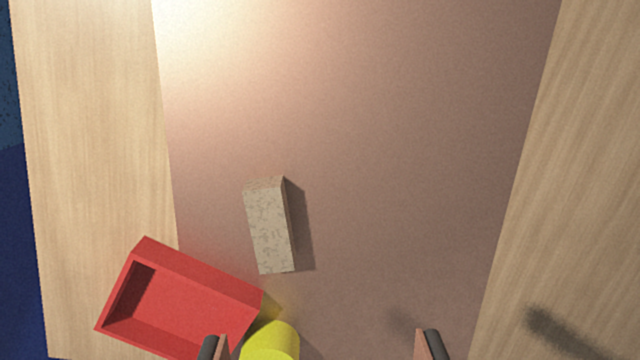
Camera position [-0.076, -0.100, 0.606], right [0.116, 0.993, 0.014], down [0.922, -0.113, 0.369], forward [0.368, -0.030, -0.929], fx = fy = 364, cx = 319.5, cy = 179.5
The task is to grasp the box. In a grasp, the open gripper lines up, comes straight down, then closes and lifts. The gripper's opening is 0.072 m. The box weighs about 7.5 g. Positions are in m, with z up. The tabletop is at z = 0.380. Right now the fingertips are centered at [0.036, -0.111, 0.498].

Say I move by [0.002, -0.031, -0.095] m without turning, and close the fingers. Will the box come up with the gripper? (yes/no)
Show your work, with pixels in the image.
Open fingertips: [215, 235] and [328, 233]
Their height above the table: 0.023 m
Way in: clear.
Between the pads: nothing. They close 0.002 m short of it.
Answer: no

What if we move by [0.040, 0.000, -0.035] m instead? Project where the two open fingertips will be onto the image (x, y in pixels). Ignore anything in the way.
[260, 351] and [398, 347]

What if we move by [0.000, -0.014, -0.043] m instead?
[221, 282] and [365, 279]
